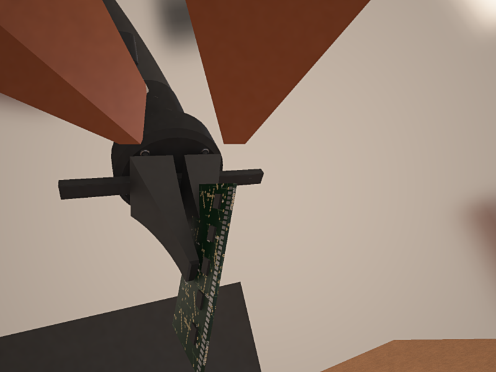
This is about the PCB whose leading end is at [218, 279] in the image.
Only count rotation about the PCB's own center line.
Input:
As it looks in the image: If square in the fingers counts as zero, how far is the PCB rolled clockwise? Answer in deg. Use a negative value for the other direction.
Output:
15
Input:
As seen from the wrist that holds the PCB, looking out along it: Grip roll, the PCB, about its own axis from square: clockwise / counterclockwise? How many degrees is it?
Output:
Counterclockwise, 15 degrees
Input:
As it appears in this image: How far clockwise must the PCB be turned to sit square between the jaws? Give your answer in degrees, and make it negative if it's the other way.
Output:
-15
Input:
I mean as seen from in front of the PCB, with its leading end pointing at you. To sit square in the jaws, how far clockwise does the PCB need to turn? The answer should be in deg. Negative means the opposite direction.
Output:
-15
